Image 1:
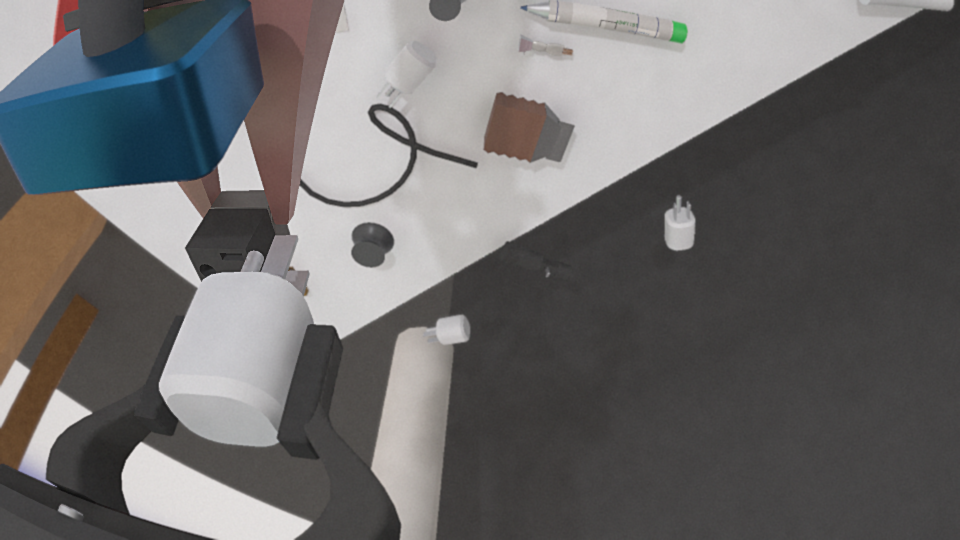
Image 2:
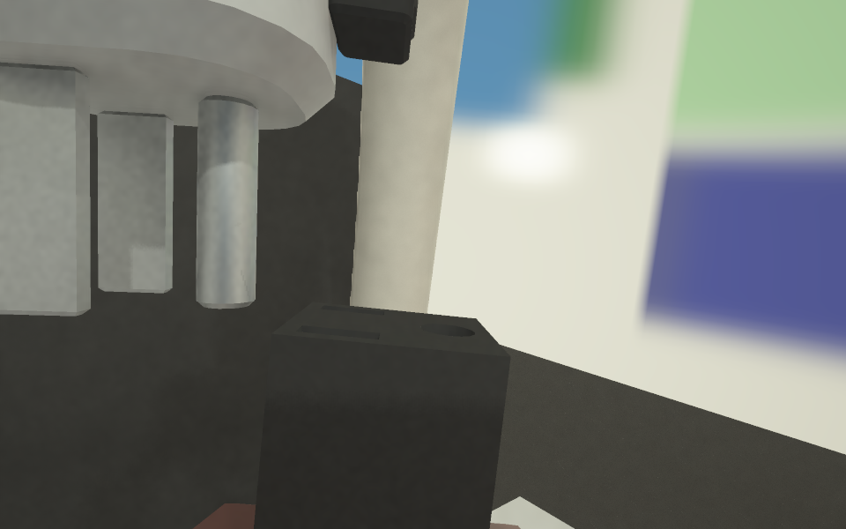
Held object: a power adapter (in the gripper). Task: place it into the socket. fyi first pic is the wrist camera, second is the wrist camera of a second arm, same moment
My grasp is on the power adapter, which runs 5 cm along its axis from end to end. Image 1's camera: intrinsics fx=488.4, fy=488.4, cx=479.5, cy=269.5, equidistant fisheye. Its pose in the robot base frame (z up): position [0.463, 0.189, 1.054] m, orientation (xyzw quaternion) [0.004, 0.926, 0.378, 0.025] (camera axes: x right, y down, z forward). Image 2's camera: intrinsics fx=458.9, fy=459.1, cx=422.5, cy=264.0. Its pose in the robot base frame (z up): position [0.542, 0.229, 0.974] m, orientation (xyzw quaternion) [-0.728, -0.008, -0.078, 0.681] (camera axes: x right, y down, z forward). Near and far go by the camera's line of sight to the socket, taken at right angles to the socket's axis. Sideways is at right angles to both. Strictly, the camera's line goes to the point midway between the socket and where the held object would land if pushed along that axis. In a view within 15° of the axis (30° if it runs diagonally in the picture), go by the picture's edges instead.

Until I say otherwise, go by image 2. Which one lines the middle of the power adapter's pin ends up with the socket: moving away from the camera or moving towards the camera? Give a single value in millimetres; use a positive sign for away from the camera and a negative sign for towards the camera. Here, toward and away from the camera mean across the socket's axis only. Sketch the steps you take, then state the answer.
Image 2: tip at x=156, y=303, socket at x=394, y=324
Image 1: tip at x=275, y=255, socket at x=224, y=272
Let g be the gap along the axis, d the offset away from image 2's camera, and s the offset to the right in image 2
s ≈ -22.2 mm
In image 2 it looks -0.2 mm out along the axis: 0.98 g + 0.19 d + 0.04 s = -0.2
In image 1 it looks 10.3 mm across the axis (right is positive): 0.78 d - 0.62 s = 10.3
Solving: g = 1.6 mm, d = -4.4 mm
So: 4.4
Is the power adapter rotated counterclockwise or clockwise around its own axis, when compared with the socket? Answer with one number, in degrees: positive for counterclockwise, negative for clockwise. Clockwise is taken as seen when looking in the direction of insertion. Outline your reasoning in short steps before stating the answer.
Across its tip, its midline runs from x=57, y=300 to x=253, y=306
Matched to the socket, that would run from x=58, y=299 to x=252, y=306
So it's rolled about 1° counterclockwise
So: 1
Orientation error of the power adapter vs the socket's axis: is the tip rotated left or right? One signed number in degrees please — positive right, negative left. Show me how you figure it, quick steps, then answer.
Tip at x=156, y=303
20 mm back along its center line: x=157, y=66
If it were straight, that would be at x=174, y=68
The difference has a component of 17.8 px left
At about 13.44 px/mm, that's 17.8 / 13.44 = 1.3 mm
Its rear end leans asin(1.3 / 20) = 4° that way, so its tip points right
So: 4
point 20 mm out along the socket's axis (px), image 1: x=198, y=324
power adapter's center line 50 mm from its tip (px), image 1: x=223, y=420
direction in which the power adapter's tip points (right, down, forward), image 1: [-0.04, -0.70, 0.71]
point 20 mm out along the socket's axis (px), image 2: x=414, y=139
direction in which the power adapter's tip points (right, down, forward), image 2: [-0.04, 1.00, 0.07]
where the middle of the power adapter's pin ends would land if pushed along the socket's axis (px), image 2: x=155, y=321
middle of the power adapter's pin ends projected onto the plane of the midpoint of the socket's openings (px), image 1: x=277, y=251
